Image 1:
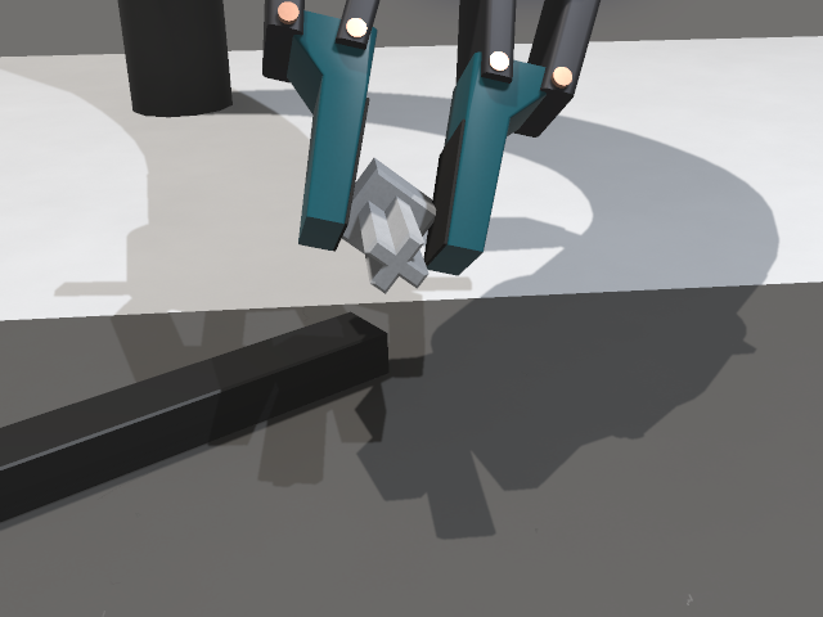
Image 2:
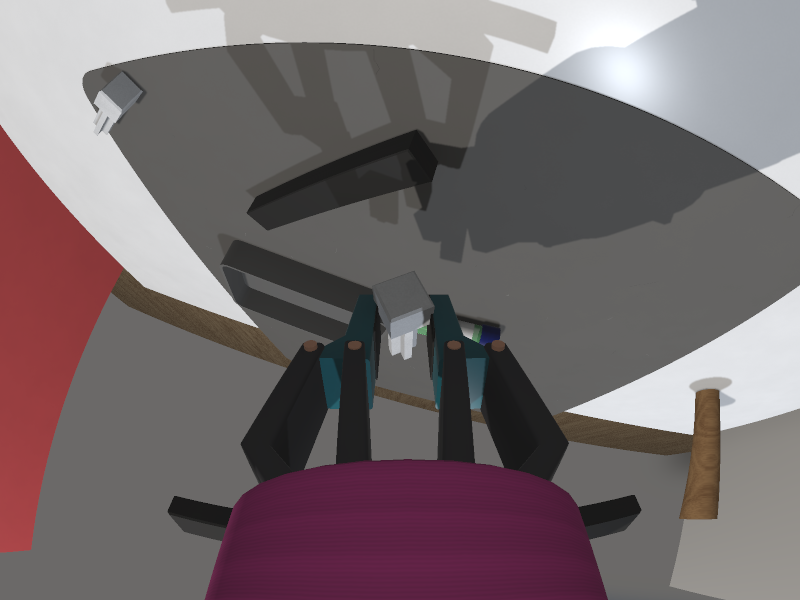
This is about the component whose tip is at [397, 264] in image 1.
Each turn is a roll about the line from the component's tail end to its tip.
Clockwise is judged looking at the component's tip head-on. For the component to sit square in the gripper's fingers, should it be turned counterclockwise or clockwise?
Counterclockwise
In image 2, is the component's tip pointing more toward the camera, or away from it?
Away
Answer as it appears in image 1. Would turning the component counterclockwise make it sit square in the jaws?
Yes
